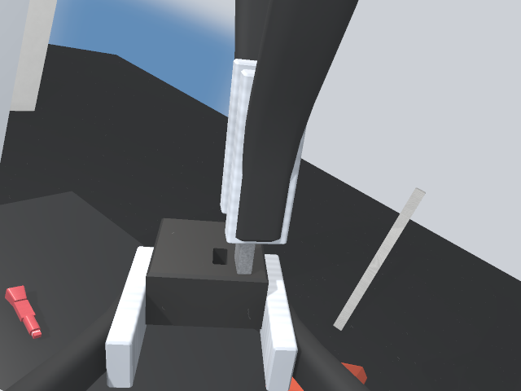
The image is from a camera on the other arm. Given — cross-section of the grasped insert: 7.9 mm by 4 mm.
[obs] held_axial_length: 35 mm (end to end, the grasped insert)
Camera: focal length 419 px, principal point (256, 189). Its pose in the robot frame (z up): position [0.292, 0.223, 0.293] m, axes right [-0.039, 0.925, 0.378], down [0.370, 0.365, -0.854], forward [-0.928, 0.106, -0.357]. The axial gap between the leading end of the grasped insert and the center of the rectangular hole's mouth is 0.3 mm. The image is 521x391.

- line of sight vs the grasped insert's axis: 52 deg
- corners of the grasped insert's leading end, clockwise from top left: (234, 257), (247, 257), (251, 274), (237, 275)
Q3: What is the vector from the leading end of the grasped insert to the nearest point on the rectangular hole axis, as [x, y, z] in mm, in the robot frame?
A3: [-3.8, -6.5, -1.6]
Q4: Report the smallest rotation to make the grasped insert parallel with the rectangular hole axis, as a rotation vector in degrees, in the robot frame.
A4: [0, -3, -1]
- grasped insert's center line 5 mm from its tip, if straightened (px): (244, 250)
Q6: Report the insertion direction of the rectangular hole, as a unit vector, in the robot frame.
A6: [-0.04, 0.26, -0.96]
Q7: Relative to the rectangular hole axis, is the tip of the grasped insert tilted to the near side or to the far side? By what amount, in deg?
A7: far side, 3 deg
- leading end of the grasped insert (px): (242, 265)
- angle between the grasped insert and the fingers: 3 deg
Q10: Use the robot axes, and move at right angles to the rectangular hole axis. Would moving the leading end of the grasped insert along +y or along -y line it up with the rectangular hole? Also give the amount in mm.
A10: -y, 6.5 mm
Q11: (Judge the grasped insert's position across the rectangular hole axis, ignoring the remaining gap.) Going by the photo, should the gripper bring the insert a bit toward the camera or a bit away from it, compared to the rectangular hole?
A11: A bit away from the camera, 4.1 mm.
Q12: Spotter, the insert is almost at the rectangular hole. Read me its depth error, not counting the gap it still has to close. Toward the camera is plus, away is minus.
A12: +4.1 mm
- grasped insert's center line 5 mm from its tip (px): (244, 251)
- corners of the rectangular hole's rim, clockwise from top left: (213, 247), (227, 248), (227, 264), (212, 264)
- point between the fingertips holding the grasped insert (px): (250, 223)
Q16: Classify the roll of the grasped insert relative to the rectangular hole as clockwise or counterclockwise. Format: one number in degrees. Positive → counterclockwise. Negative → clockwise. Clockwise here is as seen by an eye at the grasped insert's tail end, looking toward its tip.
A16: 5
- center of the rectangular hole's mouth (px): (220, 256)
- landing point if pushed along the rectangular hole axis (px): (242, 266)
